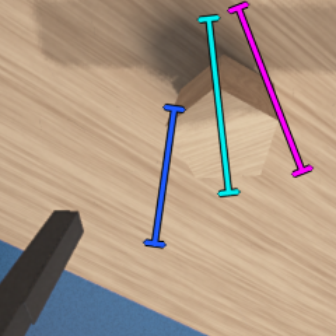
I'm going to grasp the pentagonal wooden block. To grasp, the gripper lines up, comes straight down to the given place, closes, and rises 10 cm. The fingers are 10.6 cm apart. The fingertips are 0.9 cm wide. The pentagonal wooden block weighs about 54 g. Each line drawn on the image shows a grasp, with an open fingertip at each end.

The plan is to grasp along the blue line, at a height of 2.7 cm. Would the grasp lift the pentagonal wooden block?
No.
